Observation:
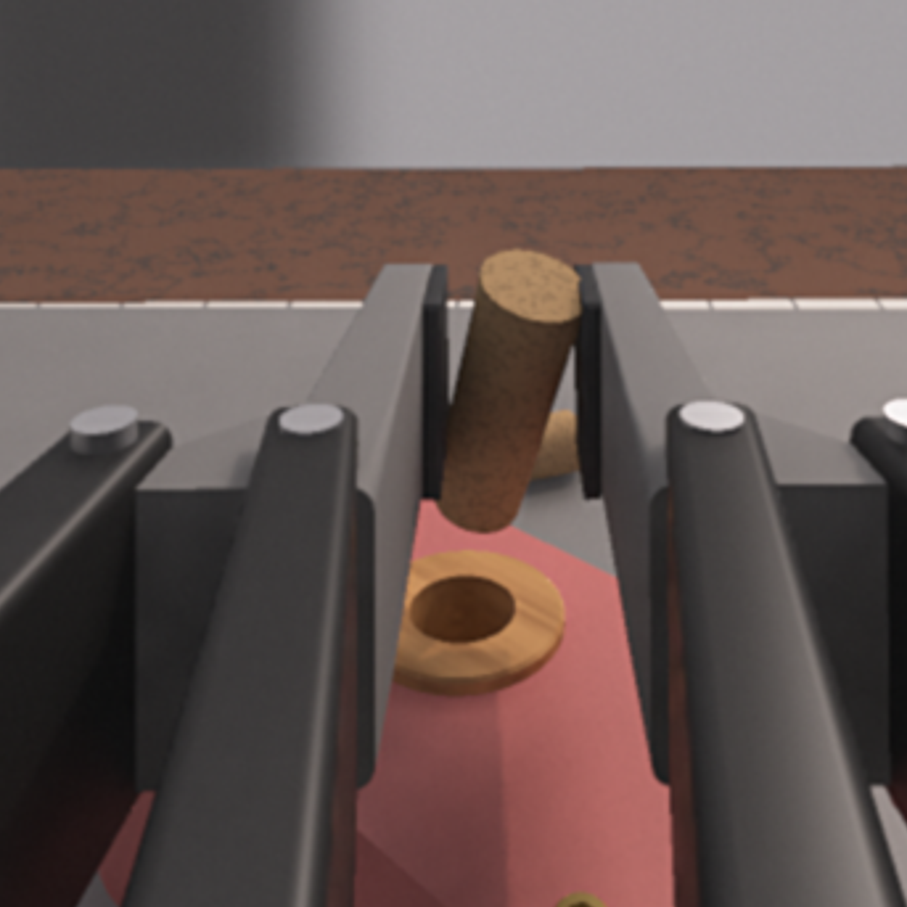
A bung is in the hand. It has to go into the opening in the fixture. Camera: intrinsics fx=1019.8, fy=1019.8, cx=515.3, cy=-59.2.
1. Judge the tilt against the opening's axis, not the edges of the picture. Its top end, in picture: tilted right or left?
right

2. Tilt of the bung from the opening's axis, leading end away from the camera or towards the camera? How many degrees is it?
away, 18 degrees

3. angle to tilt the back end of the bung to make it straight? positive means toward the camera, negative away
-18°

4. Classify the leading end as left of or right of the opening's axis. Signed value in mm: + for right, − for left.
1.6

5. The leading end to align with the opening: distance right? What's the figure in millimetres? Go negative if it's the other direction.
-1.6

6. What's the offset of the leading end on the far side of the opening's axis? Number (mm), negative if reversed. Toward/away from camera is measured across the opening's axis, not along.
1.9

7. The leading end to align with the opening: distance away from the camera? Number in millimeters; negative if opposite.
-1.9

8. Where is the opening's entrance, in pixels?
(462, 607)

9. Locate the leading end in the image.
(476, 494)

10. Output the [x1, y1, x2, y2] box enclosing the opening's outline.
[409, 575, 516, 643]

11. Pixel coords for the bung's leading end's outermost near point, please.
(473, 532)

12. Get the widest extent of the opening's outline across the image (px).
107 px

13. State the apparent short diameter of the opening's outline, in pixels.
68 px

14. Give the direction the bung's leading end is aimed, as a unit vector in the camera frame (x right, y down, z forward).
[-0.23, 0.93, 0.28]

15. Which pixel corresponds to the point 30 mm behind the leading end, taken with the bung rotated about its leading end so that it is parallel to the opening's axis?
(475, 243)

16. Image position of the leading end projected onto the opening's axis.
(462, 503)

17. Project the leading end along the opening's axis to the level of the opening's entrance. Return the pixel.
(476, 597)
